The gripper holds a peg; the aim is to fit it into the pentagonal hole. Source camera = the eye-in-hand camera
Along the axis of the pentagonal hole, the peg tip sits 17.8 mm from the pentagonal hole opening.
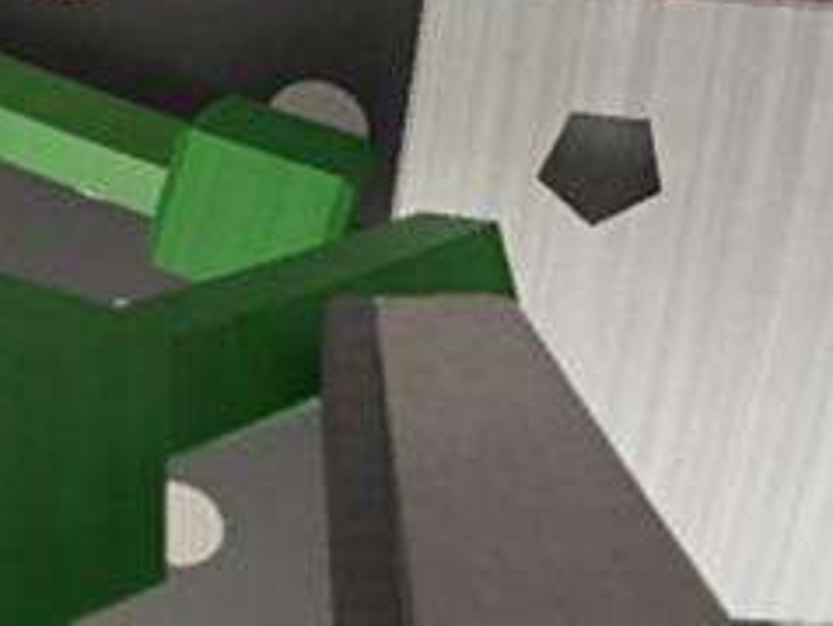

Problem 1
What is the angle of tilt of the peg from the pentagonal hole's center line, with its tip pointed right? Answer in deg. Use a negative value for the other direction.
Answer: 25.5
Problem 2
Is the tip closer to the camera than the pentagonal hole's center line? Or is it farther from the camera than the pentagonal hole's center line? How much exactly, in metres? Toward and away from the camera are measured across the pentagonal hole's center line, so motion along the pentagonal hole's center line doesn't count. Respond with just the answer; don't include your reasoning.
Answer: farther, 0.0014 m
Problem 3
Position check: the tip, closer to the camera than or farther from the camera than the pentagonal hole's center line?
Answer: farther
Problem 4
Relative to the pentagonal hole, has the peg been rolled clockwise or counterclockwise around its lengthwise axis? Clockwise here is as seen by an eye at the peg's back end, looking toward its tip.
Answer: counterclockwise
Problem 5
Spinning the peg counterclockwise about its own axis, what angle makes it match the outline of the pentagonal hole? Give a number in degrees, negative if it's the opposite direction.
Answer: -8.8
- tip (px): (458, 272)
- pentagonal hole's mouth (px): (602, 166)
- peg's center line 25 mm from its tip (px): (90, 408)
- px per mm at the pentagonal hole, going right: 17.1
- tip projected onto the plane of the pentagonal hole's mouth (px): (491, 171)
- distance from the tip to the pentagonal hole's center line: 0.0064 m
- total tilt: 25.5°
